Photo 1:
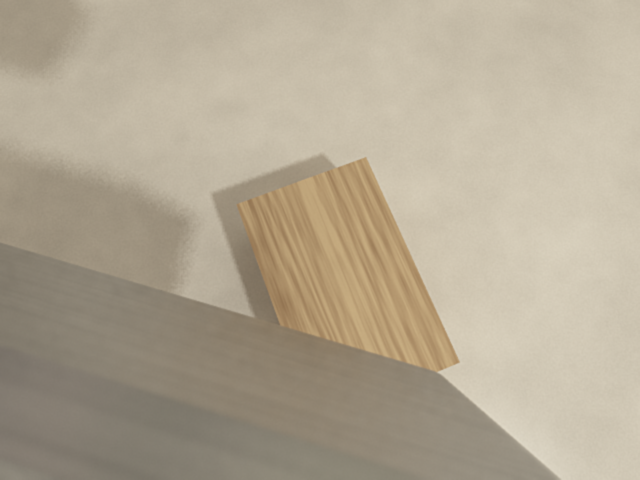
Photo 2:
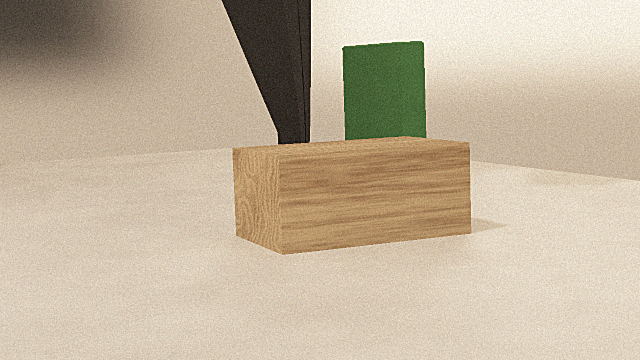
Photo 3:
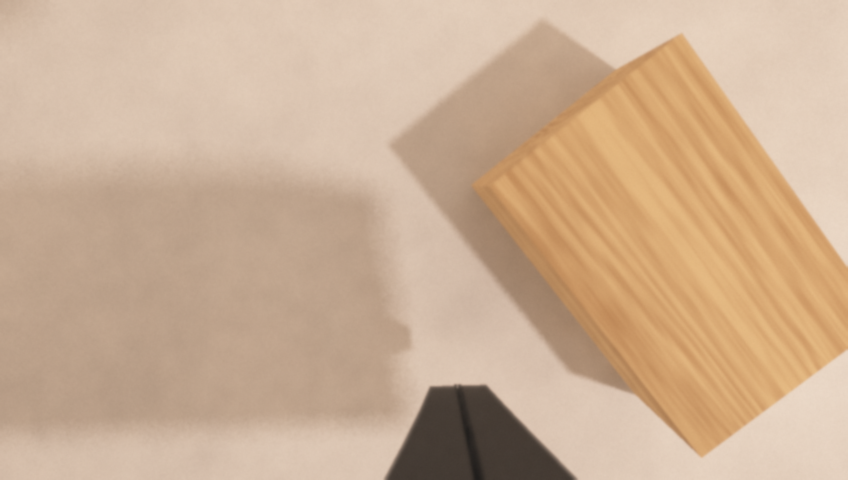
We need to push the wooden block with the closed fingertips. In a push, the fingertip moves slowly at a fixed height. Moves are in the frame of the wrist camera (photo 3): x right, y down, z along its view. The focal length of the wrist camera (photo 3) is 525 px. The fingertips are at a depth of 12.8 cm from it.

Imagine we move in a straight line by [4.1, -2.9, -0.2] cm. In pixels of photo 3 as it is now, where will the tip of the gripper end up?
[630, 275]

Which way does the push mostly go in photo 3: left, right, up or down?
right

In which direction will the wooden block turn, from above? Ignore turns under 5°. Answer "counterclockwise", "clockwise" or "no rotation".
no rotation

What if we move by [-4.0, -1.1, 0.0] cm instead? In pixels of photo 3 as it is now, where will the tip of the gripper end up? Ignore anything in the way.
[294, 348]

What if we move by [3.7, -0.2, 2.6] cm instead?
[579, 359]

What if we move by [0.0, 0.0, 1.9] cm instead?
[453, 373]

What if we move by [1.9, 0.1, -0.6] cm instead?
[542, 404]
